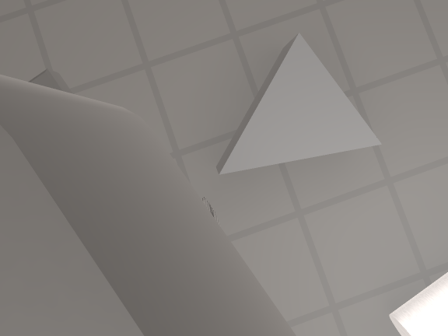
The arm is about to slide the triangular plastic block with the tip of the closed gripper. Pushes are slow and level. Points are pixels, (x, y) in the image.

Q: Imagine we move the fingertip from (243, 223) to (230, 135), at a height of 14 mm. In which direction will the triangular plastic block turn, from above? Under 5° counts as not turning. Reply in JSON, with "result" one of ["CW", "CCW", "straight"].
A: {"result": "CW"}
